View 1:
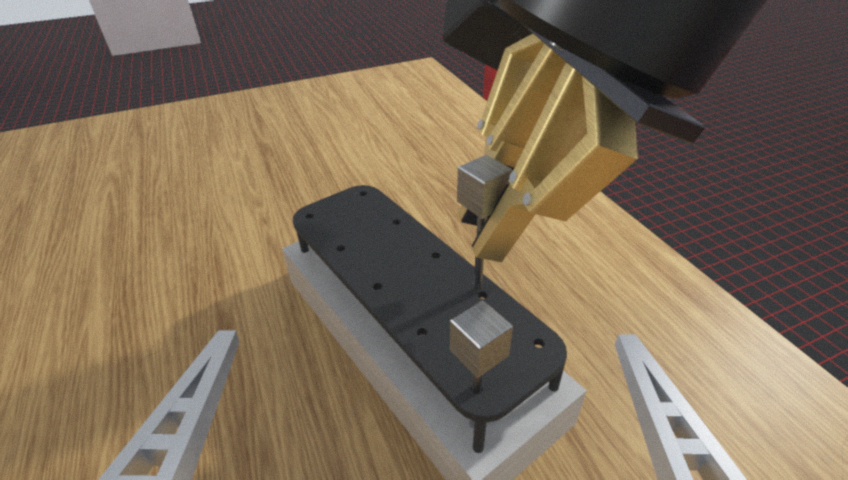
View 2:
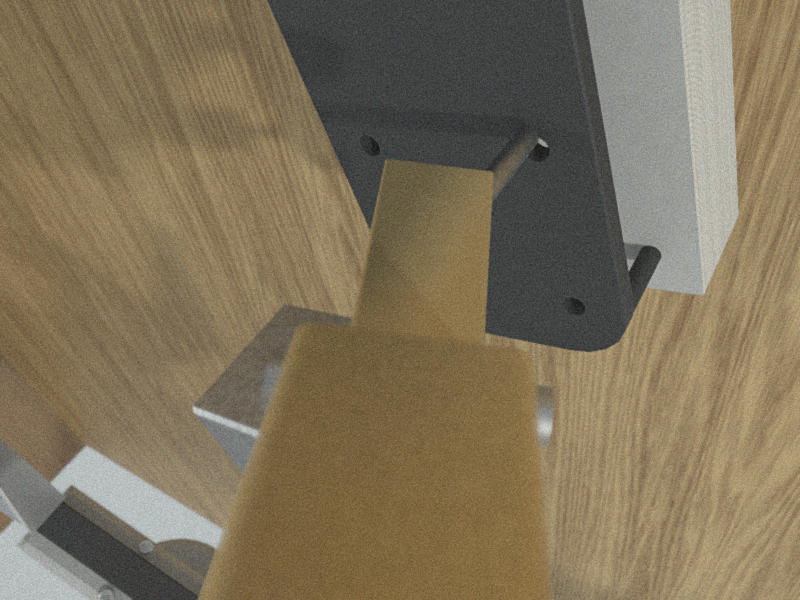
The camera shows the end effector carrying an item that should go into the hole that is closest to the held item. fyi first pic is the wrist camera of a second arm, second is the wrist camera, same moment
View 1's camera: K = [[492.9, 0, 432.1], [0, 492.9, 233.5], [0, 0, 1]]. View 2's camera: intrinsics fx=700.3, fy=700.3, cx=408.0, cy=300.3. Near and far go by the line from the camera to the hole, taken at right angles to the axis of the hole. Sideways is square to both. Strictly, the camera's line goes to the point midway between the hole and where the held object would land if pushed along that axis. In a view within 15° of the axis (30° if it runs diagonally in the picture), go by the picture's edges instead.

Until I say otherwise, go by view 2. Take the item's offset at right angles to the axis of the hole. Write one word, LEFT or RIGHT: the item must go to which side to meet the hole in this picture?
RIGHT
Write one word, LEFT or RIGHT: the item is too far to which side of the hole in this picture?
LEFT
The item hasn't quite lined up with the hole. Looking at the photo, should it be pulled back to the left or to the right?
It should be pulled back to the right.
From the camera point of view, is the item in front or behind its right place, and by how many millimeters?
In front, 3 mm
